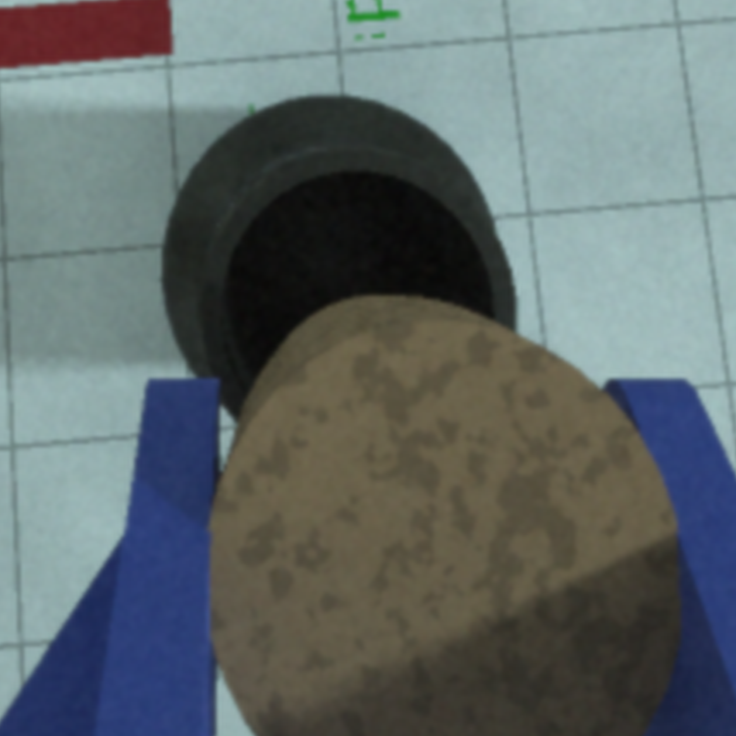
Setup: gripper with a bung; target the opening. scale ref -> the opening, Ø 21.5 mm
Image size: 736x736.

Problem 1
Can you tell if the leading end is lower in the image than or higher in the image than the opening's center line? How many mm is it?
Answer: 6.8 mm lower
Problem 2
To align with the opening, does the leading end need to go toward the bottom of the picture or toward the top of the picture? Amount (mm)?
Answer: 6.8 mm up
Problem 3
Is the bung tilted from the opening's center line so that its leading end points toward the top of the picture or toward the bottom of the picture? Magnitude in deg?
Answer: 0.0 degrees
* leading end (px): [381, 428]
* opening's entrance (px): [357, 311]
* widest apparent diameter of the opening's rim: 289 px
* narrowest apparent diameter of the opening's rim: 272 px
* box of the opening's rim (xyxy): [220, 170, 494, 458]
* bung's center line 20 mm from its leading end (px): [406, 486]
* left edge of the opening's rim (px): [220, 311]
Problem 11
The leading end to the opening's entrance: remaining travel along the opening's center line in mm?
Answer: Can't tell exactly when looking along the axis: roughly 1 to 15 mm. A look from the side would help.
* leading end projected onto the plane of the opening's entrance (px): [371, 404]
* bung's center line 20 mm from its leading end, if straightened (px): [406, 486]
